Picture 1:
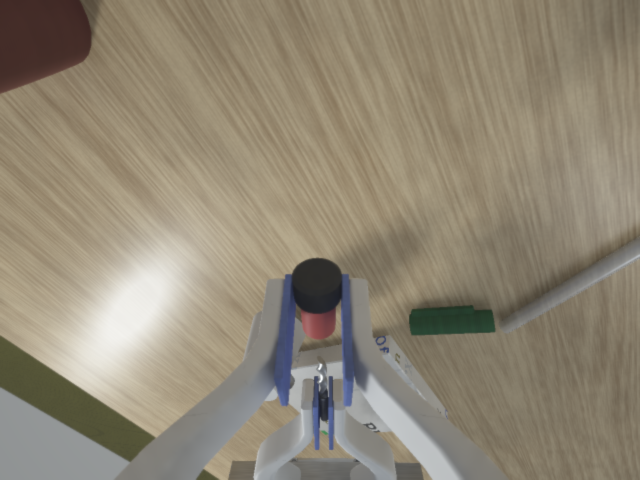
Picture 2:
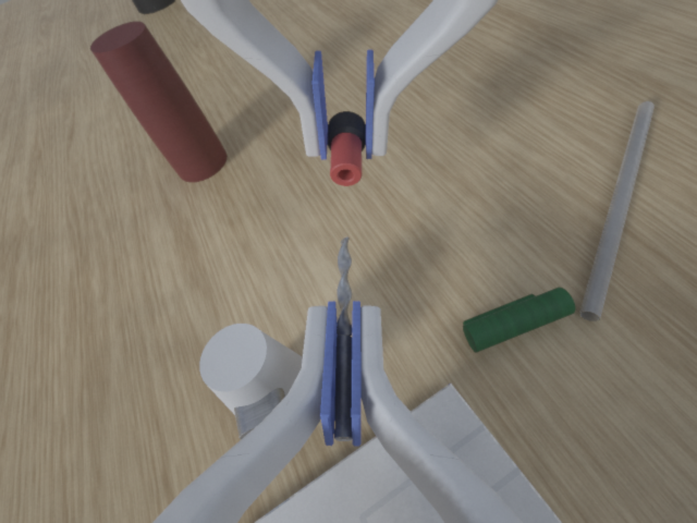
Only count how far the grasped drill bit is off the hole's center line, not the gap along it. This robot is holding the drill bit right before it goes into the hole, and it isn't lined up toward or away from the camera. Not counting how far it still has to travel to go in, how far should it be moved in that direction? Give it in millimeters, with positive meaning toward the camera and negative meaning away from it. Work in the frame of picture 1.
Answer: +1.4 mm
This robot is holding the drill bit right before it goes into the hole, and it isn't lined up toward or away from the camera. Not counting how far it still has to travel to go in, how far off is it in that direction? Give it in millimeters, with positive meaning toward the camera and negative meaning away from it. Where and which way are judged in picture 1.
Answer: -1.4 mm
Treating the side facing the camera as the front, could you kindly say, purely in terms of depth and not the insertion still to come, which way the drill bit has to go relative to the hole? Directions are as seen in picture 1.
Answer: Toward the front
